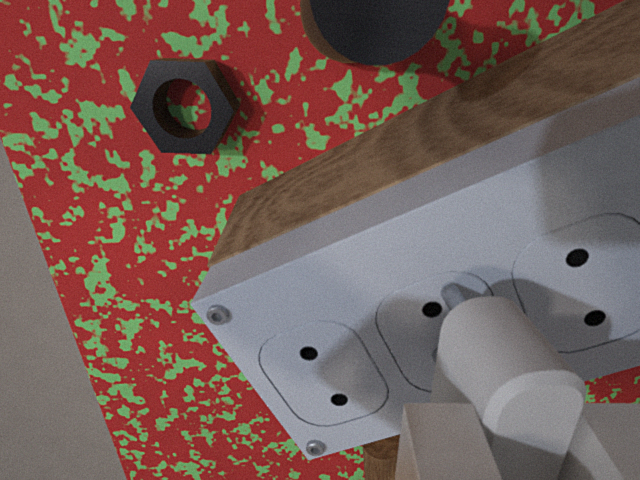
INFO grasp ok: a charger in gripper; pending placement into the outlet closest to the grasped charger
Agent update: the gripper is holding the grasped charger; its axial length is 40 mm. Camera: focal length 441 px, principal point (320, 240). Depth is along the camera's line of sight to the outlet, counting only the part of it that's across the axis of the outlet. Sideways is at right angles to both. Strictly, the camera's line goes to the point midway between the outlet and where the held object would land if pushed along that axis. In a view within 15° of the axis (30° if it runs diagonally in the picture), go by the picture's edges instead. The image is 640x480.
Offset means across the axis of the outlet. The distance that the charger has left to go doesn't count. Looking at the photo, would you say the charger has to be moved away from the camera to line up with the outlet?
Yes

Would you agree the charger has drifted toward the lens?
Yes

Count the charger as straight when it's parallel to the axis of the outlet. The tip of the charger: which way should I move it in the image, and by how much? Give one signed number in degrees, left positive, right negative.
-9.1°

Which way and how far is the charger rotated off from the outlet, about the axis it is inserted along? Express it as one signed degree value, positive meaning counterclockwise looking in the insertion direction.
-27.1°
